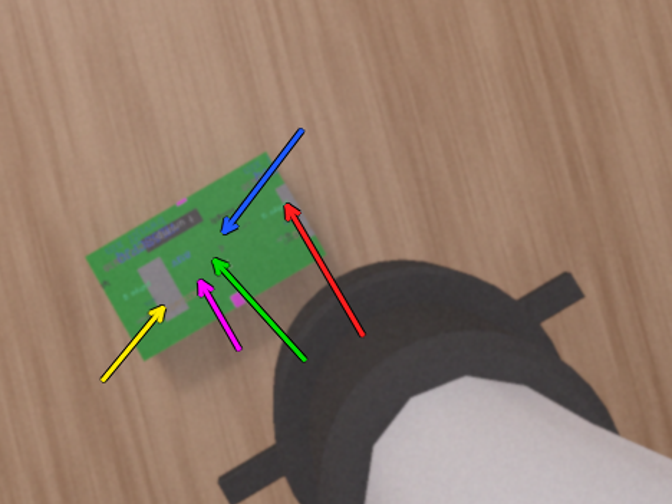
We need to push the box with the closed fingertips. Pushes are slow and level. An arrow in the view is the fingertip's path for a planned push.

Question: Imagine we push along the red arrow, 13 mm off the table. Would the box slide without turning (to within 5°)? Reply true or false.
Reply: false
